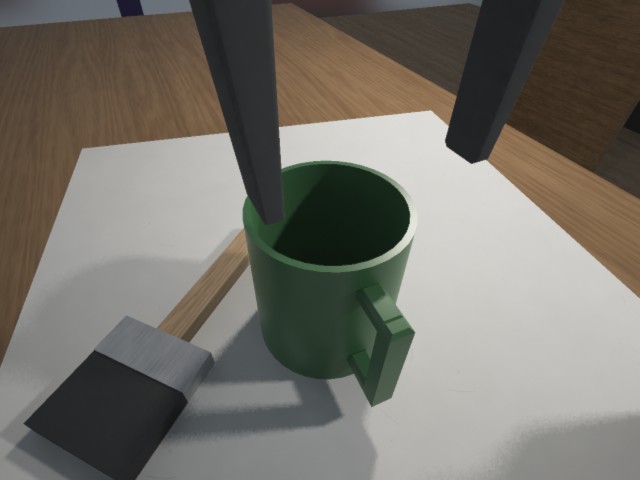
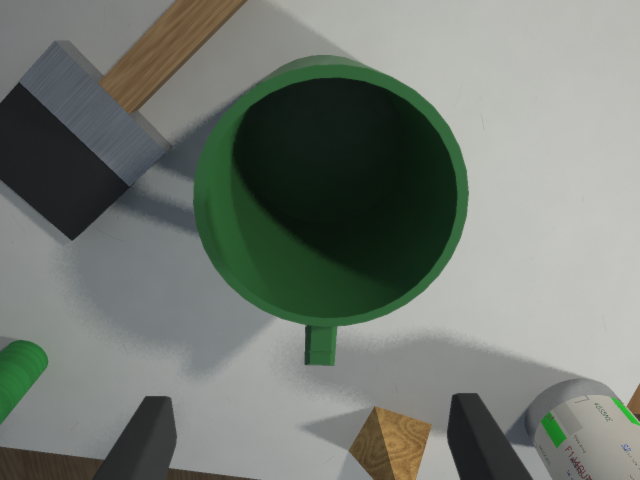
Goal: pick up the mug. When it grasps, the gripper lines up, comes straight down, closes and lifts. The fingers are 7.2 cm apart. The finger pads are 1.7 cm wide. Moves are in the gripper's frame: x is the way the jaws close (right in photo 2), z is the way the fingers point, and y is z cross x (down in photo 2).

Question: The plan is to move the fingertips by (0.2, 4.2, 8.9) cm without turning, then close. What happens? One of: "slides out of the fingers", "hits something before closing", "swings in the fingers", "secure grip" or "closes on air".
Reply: closes on air

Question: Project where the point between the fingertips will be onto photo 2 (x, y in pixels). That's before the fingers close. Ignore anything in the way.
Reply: (316, 347)

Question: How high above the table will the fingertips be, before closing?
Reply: 5.3 cm
